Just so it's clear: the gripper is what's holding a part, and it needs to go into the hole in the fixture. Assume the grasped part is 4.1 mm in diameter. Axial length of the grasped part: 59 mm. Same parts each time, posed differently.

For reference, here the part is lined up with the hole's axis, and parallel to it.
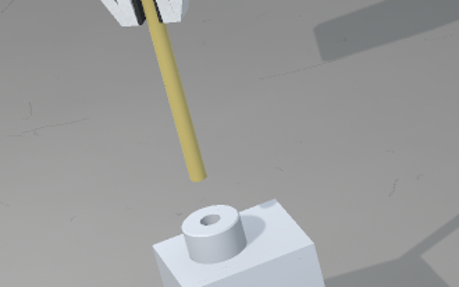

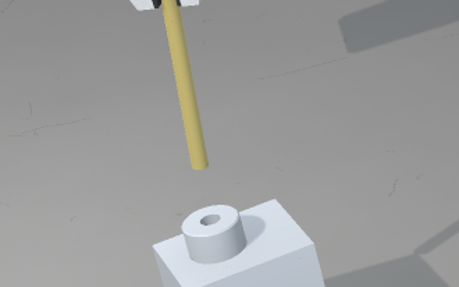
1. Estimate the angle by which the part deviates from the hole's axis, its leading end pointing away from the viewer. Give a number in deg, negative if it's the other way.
-0.6
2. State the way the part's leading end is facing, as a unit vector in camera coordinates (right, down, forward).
[0.18, 0.92, 0.35]

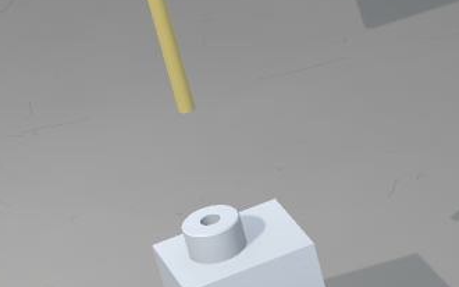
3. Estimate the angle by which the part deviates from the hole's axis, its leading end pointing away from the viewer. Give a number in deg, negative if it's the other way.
-0.1
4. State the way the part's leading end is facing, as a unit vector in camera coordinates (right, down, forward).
[0.25, 0.90, 0.35]

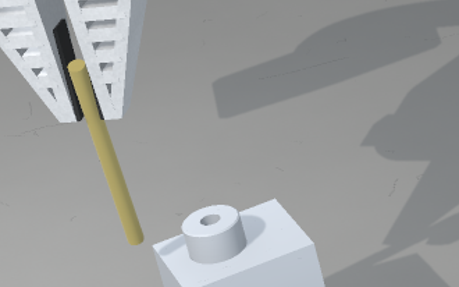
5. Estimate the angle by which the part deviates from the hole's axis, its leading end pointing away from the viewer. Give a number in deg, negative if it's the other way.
17.7
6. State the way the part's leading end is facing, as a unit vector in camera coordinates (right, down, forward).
[0.23, 0.75, 0.62]

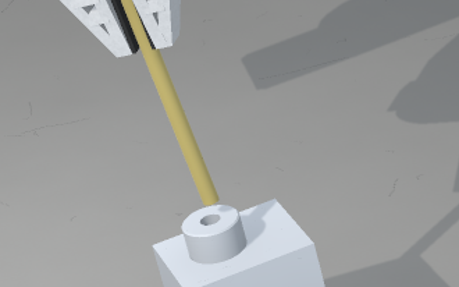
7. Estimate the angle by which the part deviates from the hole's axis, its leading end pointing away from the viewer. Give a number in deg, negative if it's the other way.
-3.2
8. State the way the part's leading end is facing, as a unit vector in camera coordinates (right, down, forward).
[0.36, 0.88, 0.30]

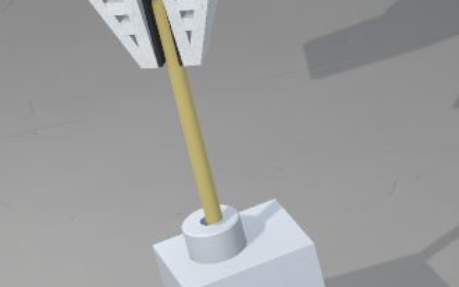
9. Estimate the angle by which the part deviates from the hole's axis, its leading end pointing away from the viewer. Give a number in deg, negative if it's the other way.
0.4
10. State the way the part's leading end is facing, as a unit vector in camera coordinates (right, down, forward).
[0.23, 0.90, 0.36]
